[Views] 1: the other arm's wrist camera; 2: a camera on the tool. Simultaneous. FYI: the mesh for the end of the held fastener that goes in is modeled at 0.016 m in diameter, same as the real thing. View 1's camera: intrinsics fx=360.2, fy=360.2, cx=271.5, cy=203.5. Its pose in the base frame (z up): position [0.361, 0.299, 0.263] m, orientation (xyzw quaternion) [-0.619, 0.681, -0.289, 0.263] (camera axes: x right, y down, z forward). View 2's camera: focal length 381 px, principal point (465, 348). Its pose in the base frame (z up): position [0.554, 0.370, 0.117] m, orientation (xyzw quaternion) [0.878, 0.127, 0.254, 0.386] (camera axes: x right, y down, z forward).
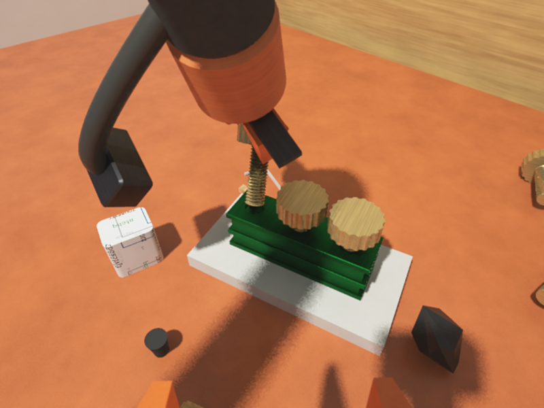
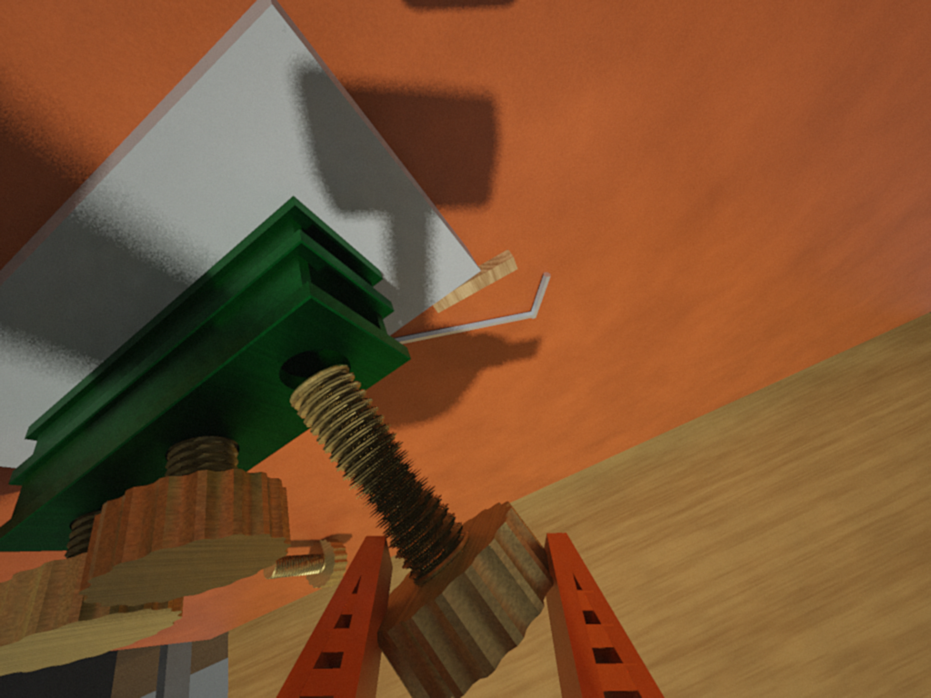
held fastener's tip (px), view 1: (254, 203)
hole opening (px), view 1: (254, 206)
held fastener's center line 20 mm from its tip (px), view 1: (257, 179)
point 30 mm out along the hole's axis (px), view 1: (253, 179)
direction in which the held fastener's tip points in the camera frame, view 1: [-0.11, 0.95, 0.28]
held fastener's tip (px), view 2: (319, 383)
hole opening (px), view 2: (316, 371)
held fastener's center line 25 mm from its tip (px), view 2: (378, 467)
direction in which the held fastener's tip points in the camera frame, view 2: [-0.62, -0.77, 0.16]
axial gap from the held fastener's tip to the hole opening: 3.6 mm
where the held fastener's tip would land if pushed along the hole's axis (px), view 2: (317, 371)
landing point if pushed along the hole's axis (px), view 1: (254, 206)
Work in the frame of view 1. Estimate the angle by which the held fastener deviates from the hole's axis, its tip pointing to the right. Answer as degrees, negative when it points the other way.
-8
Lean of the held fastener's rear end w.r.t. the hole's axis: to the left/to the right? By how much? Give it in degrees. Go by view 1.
8° right
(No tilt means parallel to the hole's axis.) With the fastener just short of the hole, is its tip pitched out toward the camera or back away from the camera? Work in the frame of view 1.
Out toward the camera
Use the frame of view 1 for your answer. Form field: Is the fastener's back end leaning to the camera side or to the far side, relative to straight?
The back end leans 27° to the far side.
